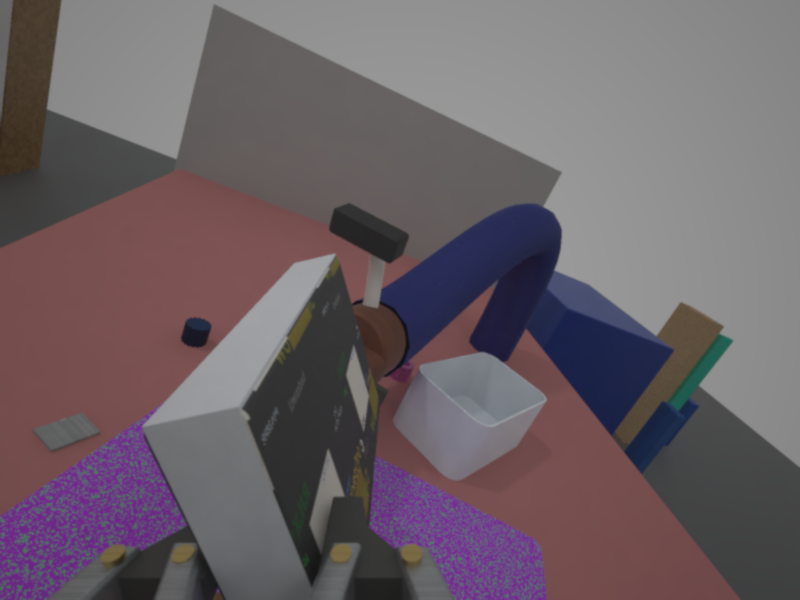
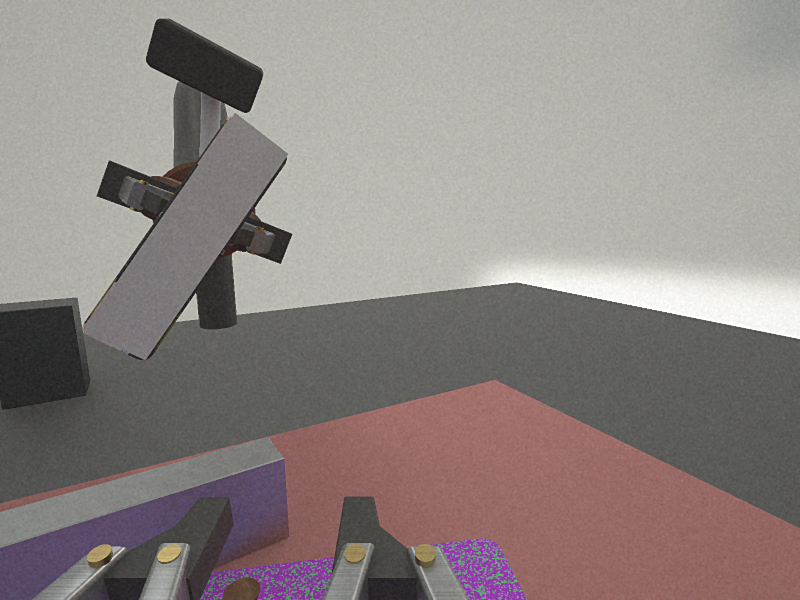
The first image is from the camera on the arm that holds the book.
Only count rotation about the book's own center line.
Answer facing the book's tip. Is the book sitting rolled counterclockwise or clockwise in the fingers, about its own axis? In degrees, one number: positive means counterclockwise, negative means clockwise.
-13
